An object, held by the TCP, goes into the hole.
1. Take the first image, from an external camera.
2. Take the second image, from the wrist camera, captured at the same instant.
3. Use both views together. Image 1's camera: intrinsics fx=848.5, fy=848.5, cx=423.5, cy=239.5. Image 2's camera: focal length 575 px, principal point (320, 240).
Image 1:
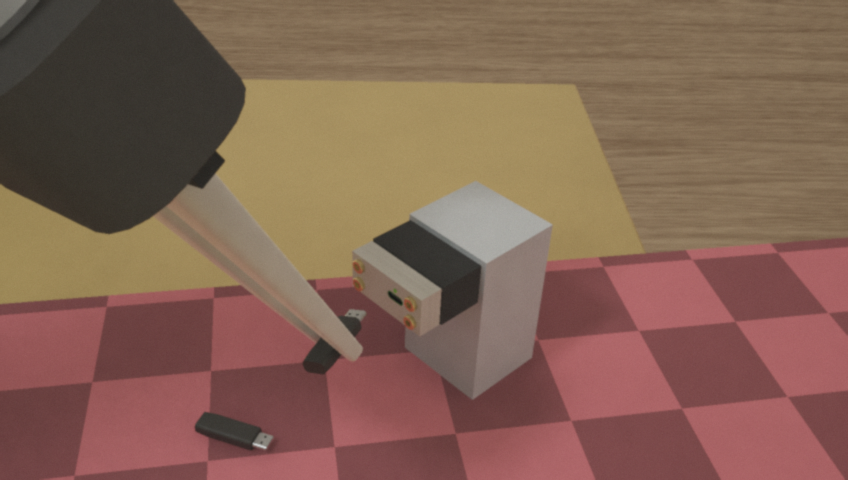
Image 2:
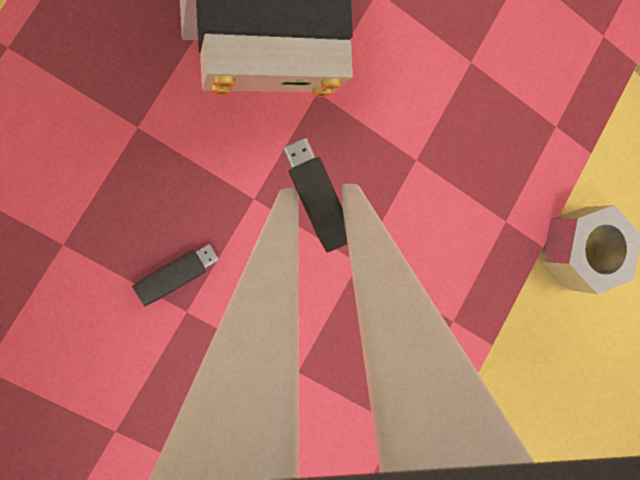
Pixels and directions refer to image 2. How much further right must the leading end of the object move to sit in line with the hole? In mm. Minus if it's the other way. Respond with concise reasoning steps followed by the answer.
Tip at (294, 142), hole at (296, 83)
Gap along the axis ≈ 19.0 mm
Pushed straight in, it lands at (291, 81)
Its miss has a component of 4.3 px left
Scale that way ≈ 3.17 px/mm
Offset = 4.3 / 3.17 = 1.4 mm
=> 1.4
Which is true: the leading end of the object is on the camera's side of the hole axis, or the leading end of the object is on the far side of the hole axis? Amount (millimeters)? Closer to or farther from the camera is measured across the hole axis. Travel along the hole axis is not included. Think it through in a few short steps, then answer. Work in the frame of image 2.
Image 2: tip at (294, 142), hole at (296, 83)
Image 1: tip at (358, 312), hole at (395, 298)
Let g be the gap along the axis, d the offset away from image 2's camera, and s the offset to the right in image 2
s ≈ -1.4 mm
In image 2 it looks 17.9 mm out along the axis: 0.97 g + 0.24 d = 17.9
In image 1 it looks -2.6 mm across the axis (down is positive): 0.81 d + 0.58 s = -2.6
Solving: g = 19.0 mm, d = -2.2 mm
=> Camera's side, 2.2 mm
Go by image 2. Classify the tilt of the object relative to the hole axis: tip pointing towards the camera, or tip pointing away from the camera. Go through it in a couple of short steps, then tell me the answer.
If it were straight, the object would be seen about 82° from end-on
It's seen about 88° from end-on
Its rear end leans 88 - 82 = 6° away from the camera, so its tip points towards the camera
=> Towards
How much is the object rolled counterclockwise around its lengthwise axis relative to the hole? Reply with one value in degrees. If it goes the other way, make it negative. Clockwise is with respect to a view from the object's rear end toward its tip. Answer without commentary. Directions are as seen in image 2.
16
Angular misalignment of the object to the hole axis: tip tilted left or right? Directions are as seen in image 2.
Left
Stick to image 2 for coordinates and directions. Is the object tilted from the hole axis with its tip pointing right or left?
Left
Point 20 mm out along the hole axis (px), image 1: (359, 318)
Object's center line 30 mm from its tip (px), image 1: (321, 357)
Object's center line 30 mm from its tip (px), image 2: (332, 229)
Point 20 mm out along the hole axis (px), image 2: (299, 146)
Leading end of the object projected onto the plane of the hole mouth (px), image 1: (392, 292)
